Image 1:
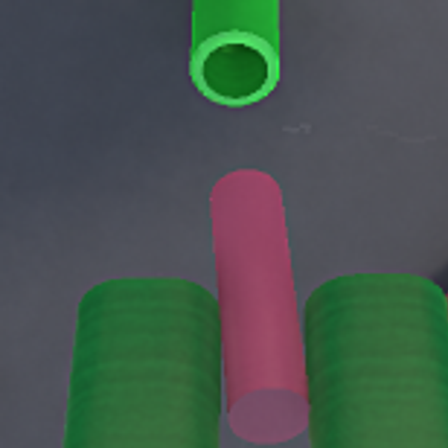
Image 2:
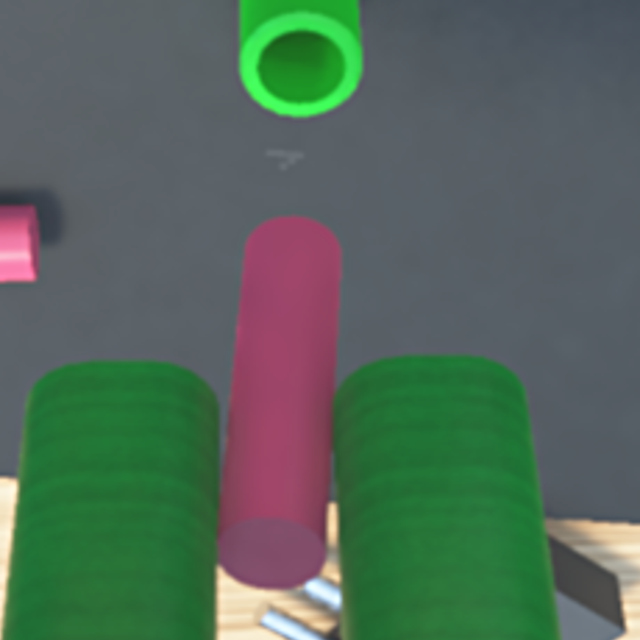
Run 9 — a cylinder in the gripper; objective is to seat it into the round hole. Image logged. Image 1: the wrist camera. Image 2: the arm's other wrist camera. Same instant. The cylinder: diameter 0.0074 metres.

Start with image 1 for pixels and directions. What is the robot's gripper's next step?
Tilt the cylinder's tail end 4° to the left, pivoting on its tip. Move the cylinder 1 mm to the left and 1 mm further from the camera. Then push it straight in.

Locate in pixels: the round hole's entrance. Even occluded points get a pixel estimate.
(235, 71)

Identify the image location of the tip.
(245, 198)

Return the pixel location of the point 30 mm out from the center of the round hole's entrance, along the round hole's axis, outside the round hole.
(234, 242)

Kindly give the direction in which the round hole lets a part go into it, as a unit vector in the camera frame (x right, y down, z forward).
[0.00, -0.71, 0.71]

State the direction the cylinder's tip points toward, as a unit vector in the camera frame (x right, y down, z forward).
[-0.07, -0.70, 0.71]

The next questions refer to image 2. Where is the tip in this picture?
(293, 254)

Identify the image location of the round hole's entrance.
(301, 67)

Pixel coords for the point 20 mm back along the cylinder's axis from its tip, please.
(279, 439)

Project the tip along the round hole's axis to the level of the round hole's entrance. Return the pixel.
(288, 75)

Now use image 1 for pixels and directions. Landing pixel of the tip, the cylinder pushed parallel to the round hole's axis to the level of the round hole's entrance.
(244, 65)

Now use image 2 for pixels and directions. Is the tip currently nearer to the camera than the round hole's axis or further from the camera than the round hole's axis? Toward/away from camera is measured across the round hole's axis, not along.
further
